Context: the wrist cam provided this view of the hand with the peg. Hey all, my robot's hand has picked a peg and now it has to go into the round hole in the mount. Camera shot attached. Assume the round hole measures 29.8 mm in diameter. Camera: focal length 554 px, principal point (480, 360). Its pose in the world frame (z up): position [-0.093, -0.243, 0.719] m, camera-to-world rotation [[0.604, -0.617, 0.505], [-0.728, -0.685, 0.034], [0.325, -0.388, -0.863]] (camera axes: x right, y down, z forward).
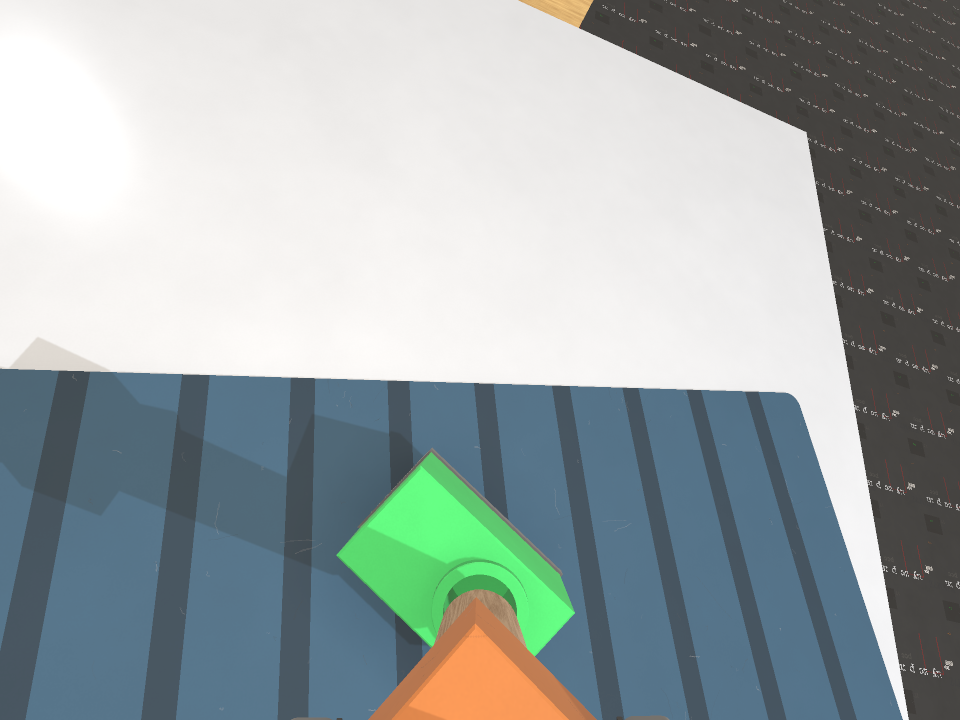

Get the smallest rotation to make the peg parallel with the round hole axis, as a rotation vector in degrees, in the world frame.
[7, -9, 4]

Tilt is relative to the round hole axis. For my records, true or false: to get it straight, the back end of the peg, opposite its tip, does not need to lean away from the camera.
False

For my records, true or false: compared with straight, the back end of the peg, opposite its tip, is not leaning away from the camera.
True

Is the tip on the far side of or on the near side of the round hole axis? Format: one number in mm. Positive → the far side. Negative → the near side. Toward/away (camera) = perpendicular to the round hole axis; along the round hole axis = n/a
+0.1
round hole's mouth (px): (479, 612)
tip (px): (479, 631)
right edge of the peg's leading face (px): (519, 632)
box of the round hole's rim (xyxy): [443, 574, 516, 649]
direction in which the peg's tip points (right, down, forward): [0.00, 0.25, 0.97]
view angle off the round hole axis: 22°
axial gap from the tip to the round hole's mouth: 17.6 mm
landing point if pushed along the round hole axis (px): (480, 612)
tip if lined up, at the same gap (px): (479, 631)
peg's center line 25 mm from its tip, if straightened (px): (479, 666)
